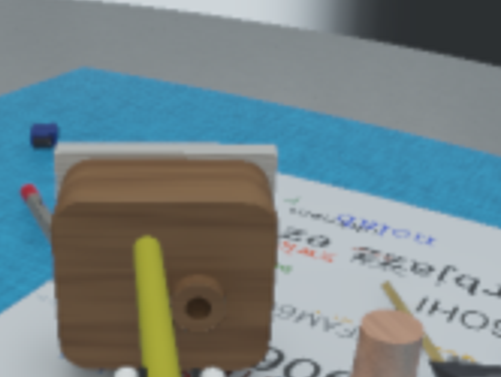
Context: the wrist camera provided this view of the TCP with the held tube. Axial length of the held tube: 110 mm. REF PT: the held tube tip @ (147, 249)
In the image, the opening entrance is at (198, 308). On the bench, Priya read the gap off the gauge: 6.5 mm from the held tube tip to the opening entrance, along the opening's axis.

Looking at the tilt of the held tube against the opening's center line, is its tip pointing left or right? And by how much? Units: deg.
4° left
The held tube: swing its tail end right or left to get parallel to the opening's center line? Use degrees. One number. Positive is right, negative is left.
-4
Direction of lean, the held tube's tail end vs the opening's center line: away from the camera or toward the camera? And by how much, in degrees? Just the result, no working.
5° toward
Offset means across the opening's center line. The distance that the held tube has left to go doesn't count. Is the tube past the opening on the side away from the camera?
No
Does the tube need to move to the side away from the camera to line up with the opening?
Yes
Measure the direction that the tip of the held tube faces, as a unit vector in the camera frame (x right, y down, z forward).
[-0.07, -0.45, 0.89]
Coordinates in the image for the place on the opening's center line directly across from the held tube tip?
(198, 319)
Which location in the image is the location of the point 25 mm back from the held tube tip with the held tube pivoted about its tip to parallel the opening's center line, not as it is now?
(144, 290)
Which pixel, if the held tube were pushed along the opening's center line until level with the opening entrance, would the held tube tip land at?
(147, 240)
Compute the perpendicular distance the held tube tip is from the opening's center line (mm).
29.5
